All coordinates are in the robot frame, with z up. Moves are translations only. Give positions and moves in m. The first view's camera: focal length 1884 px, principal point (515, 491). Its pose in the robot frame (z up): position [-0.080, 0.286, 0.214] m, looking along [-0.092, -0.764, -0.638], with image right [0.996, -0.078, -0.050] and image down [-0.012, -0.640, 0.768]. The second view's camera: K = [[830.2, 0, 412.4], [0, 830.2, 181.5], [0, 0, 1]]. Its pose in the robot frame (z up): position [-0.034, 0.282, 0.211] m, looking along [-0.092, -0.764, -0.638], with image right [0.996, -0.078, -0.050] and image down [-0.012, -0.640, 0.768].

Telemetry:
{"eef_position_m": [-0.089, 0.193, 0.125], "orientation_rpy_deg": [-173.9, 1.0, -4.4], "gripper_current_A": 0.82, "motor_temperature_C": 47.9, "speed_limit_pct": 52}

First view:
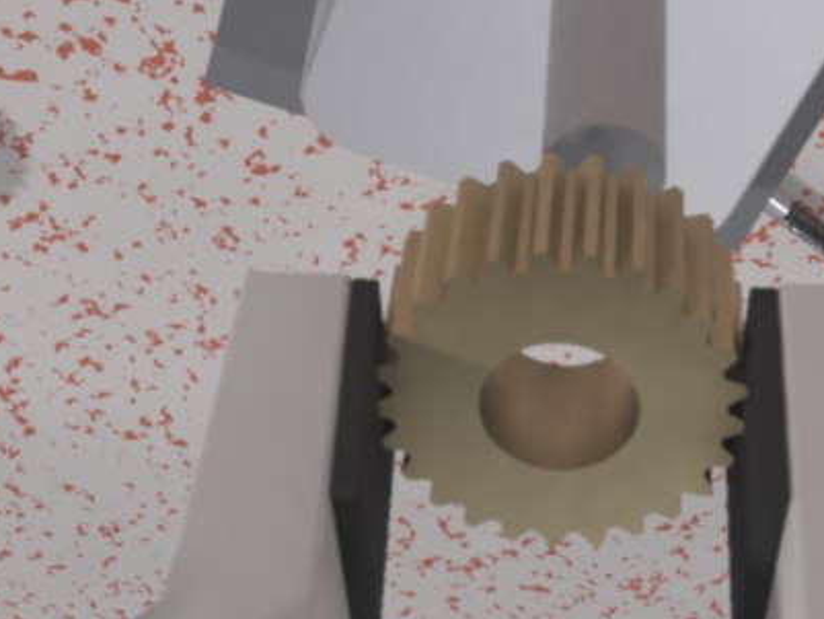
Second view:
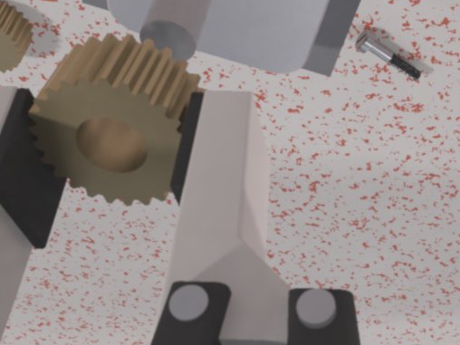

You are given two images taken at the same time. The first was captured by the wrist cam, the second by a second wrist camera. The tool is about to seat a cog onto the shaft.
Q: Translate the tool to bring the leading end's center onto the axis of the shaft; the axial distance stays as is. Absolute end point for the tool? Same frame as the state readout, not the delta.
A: [-0.087, 0.194, 0.125]

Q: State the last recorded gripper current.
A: 0.82 A

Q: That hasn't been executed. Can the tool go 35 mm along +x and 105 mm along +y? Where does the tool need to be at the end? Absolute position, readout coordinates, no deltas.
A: [-0.054, 0.298, 0.125]
